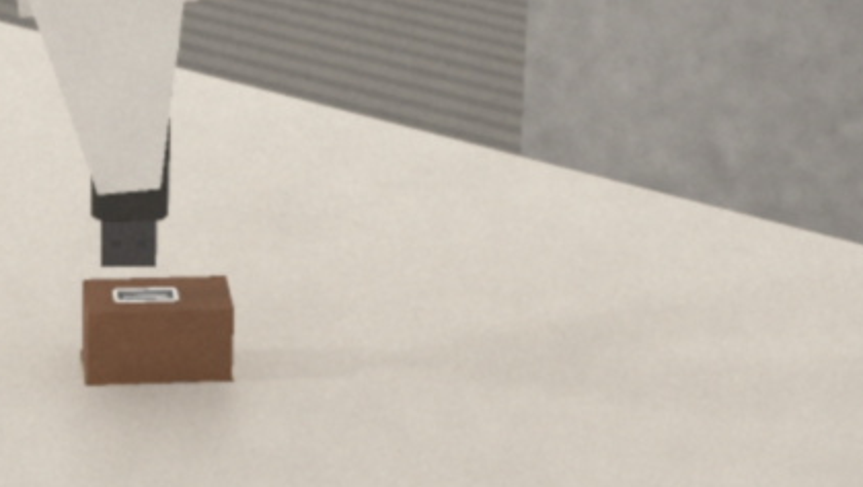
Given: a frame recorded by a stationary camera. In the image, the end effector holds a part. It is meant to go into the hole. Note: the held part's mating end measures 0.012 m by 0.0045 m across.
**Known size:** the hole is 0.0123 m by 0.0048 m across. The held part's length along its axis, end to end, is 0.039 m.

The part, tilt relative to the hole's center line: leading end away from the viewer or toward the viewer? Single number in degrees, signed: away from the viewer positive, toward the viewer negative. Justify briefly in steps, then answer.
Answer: If it were straight, the part would be seen about 64° from end-on
It's seen about 64° from end-on
Its rear end leans 64 - 64 = 0°
=> 0
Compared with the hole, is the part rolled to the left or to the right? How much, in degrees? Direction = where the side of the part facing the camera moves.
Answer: 3 deg left
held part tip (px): [128, 263]
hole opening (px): [145, 295]
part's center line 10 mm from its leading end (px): [129, 221]
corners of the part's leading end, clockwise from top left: [100, 259], [155, 258], [156, 267], [100, 268]
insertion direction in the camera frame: [-0.05, 0.92, 0.38]
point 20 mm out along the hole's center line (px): [147, 211]
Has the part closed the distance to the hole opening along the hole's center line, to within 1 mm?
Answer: no
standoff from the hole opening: 7.8 mm
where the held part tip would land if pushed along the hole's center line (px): [127, 295]
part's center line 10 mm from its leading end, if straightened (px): [129, 221]
